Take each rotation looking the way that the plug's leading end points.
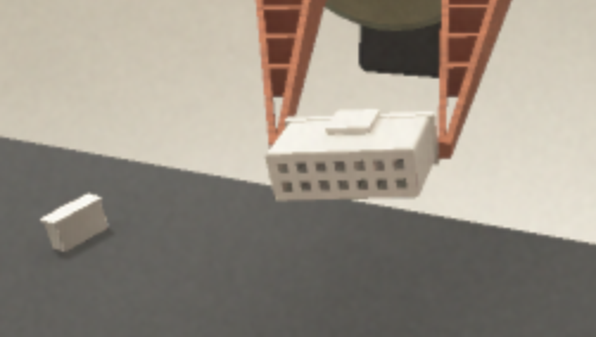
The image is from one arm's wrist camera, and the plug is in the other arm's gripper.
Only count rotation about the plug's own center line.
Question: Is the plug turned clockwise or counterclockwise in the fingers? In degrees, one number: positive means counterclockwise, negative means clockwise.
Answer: -6
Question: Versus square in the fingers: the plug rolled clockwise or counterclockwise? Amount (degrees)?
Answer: Clockwise, 6°
